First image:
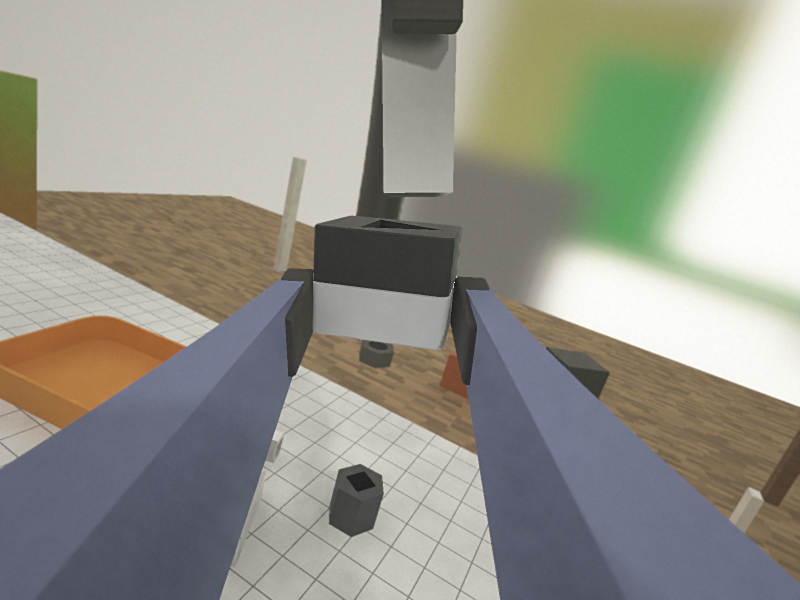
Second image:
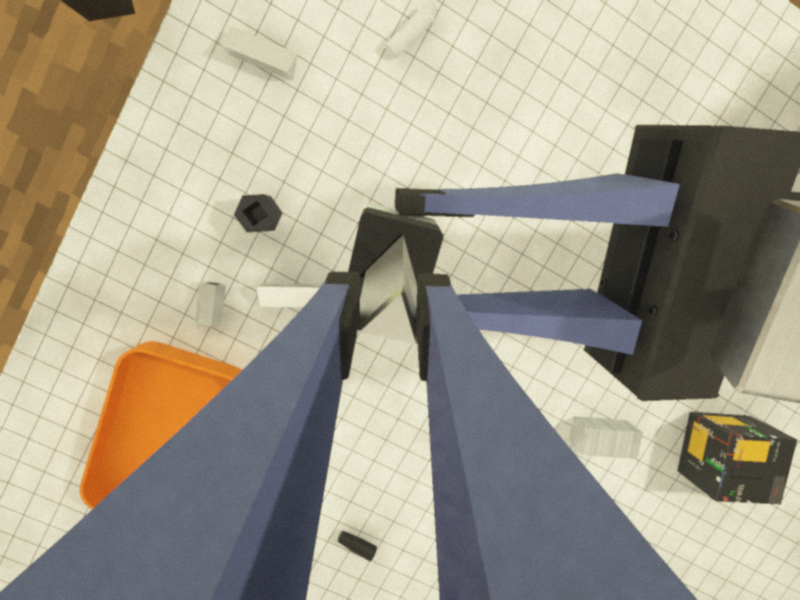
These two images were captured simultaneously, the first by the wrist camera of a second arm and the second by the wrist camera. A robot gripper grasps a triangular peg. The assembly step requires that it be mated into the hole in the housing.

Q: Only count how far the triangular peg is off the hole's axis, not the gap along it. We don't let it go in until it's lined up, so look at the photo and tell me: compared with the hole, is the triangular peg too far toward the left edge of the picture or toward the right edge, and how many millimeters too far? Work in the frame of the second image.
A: Toward the right edge, 1 mm

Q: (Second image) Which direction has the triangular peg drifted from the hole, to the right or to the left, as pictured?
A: It has drifted to the right.

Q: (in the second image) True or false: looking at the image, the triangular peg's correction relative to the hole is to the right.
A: False

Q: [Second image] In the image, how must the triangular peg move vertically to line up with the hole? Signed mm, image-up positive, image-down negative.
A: -4 mm

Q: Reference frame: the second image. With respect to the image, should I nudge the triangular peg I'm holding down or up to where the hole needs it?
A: down

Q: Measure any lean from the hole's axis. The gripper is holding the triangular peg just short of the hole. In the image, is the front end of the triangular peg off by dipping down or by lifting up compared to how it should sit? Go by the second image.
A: up
